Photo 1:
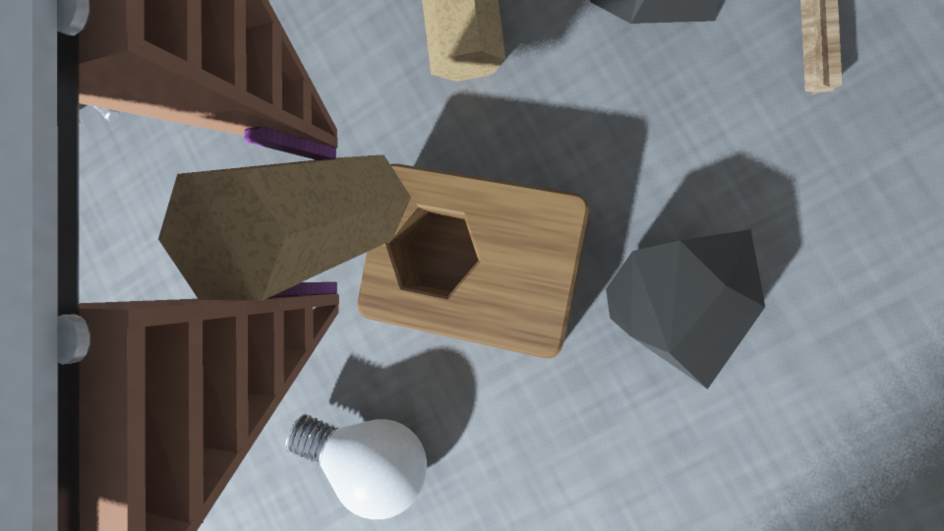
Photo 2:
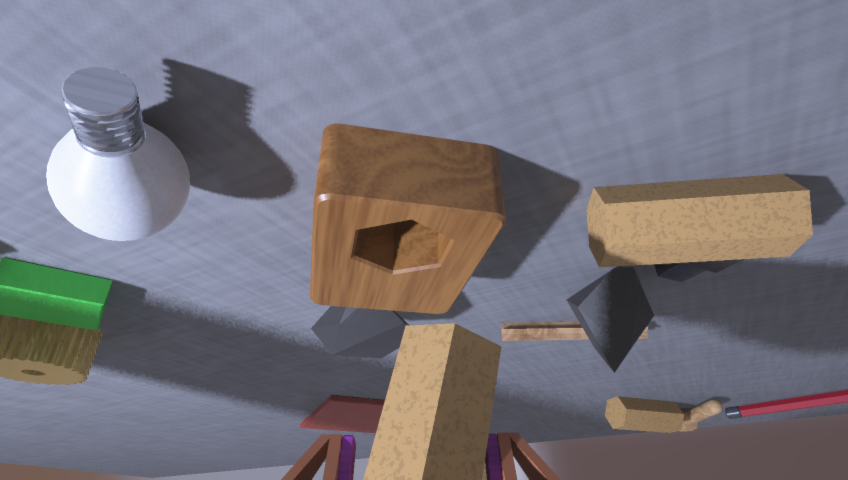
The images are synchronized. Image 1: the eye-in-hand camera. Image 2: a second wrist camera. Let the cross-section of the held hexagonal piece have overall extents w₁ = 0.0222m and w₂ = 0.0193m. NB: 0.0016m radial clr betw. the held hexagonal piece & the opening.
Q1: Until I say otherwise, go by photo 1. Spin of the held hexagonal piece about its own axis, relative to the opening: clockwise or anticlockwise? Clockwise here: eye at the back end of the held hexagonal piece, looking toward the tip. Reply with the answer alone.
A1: anticlockwise
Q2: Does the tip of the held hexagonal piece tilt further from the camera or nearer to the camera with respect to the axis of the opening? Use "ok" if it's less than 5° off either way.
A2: ok
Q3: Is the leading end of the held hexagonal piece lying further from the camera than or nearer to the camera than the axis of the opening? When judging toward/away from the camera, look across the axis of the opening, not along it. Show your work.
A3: Photo 1: tip at (365, 199), opening at (432, 251)
Photo 2: tip at (451, 347), opening at (401, 249)
Let g be the gap along the axis, d the offset away from photo 1's camera, and s the offset downward in photo 1
s ≈ -8.6 mm
In photo 1 it looks 16.6 mm out along the axis: 0.27 g + 0.96 d + 0.1 s = 16.6
In photo 2 it looks 20.0 mm out along the axis: 0.86 g - 0.49 d - 0.11 s = 20.0
Solving: g = 28.0 mm, d = 10.3 mm
=> further
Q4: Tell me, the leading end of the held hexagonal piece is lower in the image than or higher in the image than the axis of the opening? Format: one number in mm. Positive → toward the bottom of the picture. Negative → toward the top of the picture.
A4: -8.6
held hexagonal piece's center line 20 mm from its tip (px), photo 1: (321, 210)
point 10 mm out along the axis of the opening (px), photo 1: (421, 249)
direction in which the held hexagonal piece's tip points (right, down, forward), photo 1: [0.26, -0.22, 0.94]
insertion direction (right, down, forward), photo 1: [0.20, 0.01, 0.98]
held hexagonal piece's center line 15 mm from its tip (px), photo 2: (436, 419)
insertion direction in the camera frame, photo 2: [-0.01, -0.85, 0.52]
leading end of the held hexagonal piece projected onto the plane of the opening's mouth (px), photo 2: (446, 232)
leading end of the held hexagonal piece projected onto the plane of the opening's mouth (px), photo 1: (403, 211)
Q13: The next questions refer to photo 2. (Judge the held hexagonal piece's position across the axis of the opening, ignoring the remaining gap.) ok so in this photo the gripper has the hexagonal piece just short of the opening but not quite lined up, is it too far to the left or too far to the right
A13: too far to the right
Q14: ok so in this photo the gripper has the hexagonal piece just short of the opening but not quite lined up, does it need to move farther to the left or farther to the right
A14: farther to the left
